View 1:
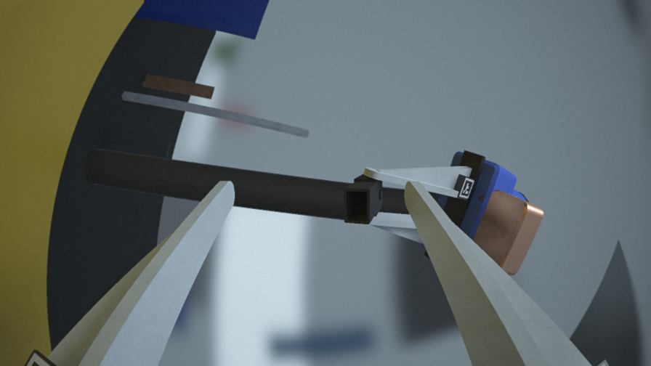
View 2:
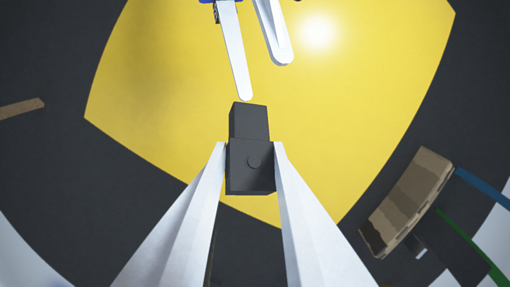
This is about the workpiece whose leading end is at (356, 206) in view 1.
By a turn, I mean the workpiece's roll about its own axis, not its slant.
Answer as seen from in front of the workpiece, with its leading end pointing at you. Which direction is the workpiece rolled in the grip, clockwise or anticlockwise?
Anticlockwise

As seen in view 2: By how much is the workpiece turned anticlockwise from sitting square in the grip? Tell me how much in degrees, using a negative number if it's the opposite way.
-18

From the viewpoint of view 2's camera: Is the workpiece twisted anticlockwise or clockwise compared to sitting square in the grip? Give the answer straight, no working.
Clockwise

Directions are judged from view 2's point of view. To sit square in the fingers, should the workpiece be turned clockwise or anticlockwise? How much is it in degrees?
Anticlockwise, 18 degrees
